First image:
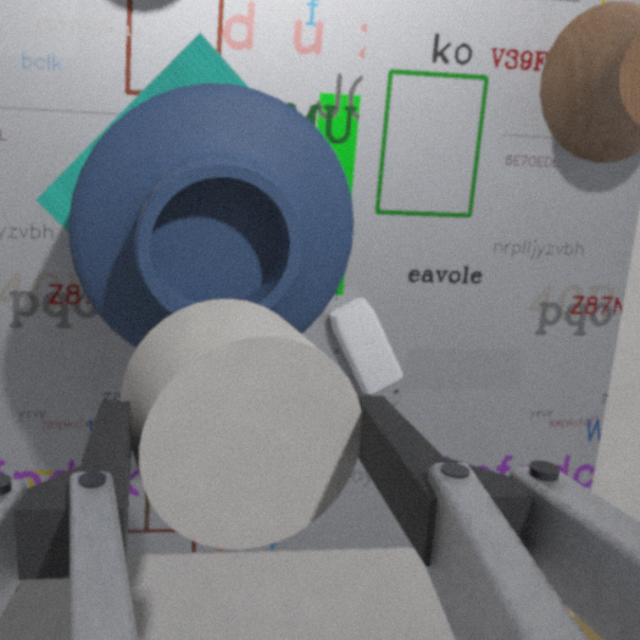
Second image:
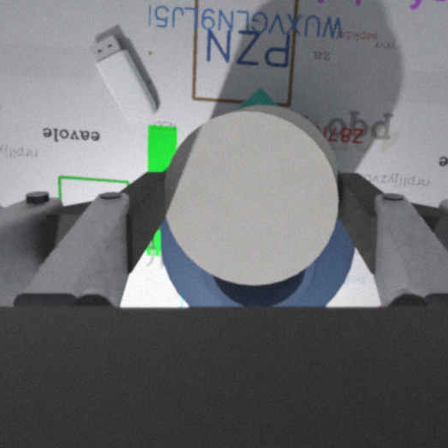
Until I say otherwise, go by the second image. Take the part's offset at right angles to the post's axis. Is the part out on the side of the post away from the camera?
No
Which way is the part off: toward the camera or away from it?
Toward the camera, 34 mm.
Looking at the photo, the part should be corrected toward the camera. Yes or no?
No
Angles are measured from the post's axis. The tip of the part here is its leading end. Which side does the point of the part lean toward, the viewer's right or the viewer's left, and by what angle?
The viewer's right, 10°
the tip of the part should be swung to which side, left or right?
left
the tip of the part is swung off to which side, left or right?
right
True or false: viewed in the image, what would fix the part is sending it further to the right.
False
